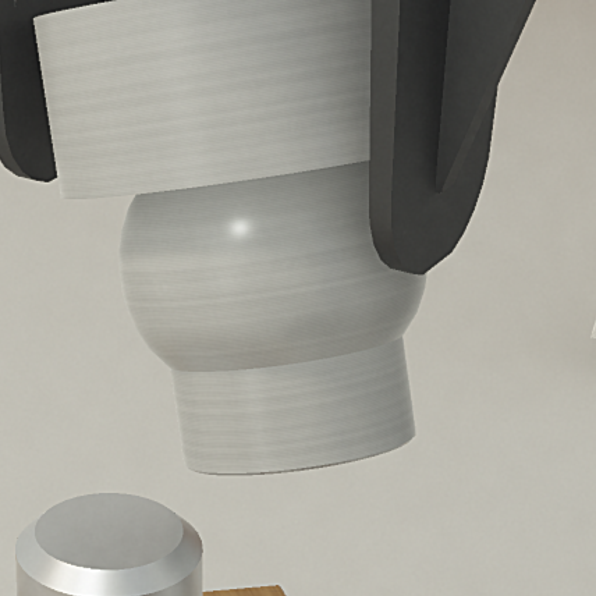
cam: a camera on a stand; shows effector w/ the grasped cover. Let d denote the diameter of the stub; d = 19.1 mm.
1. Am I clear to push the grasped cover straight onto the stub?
Not yet. Tilt the grasped cover's rear end 8.9° right and 19.3° closer to the camera, pivoting on its leading end. Move the grasped cover 19.3 mm left and 6.7 mm closer to the camera. Then push it straight on.
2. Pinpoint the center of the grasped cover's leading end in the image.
x=299, y=449
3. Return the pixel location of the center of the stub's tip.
x=108, y=530
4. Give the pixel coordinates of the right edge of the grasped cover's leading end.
x=415, y=433
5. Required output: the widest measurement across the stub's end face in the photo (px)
148
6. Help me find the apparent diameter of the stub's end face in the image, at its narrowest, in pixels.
77
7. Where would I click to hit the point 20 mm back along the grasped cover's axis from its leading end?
x=272, y=257
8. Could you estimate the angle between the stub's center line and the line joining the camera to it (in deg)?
58.8
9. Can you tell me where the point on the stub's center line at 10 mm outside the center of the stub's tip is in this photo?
x=107, y=444
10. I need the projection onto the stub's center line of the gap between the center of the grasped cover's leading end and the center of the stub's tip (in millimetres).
5.9
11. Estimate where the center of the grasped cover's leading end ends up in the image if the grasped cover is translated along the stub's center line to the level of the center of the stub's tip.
x=297, y=499
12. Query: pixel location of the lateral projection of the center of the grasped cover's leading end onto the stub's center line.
x=108, y=479
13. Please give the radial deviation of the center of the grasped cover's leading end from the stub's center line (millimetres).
20.4
